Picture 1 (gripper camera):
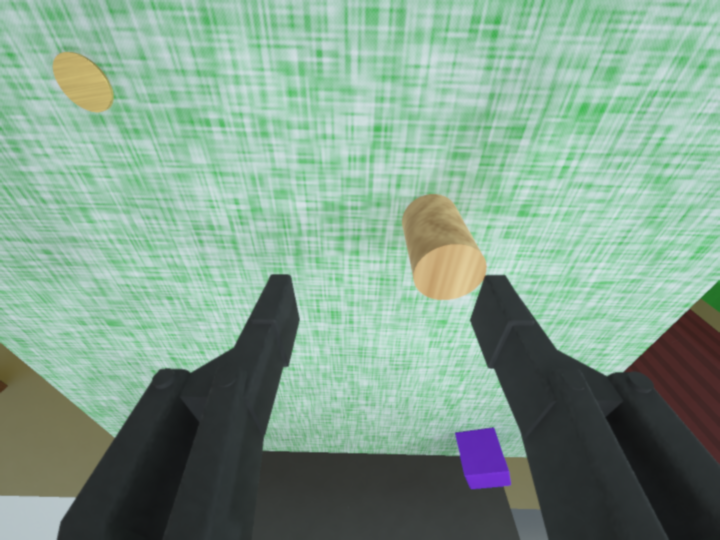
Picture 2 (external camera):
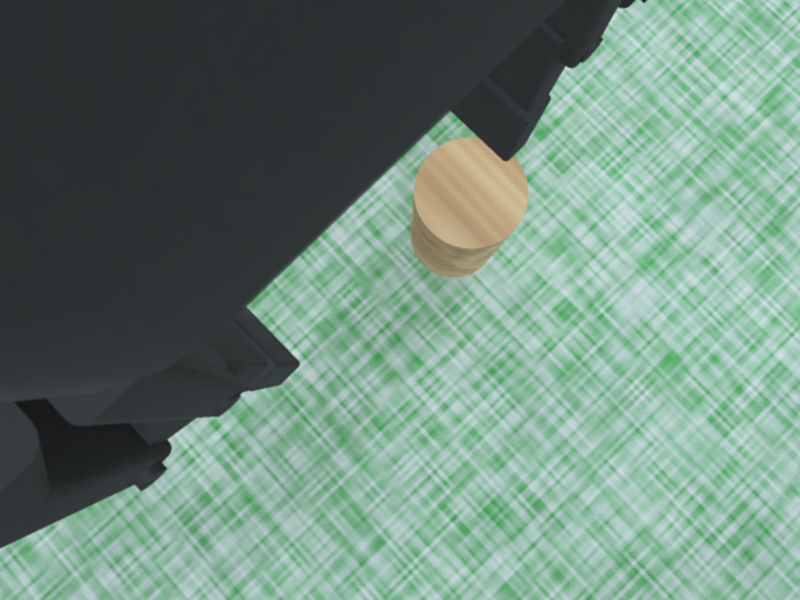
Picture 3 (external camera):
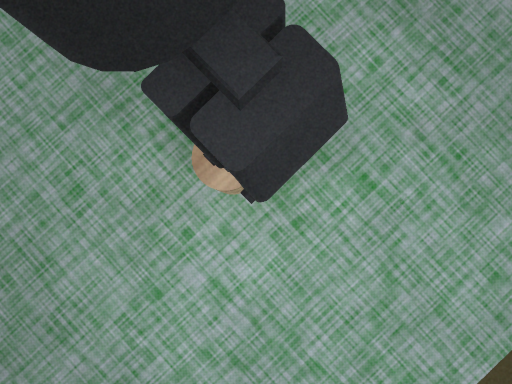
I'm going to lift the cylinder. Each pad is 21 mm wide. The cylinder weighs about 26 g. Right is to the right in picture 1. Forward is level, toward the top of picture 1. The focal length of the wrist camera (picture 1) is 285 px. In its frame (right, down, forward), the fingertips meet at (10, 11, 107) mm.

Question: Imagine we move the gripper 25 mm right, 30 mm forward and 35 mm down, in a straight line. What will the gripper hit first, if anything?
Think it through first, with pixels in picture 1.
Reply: Path of the gripper's tip: (385, 298) to (446, 186)
Height above the table: 76 mm to 41 mm
Nothing is in the way.
Answer: Nothing
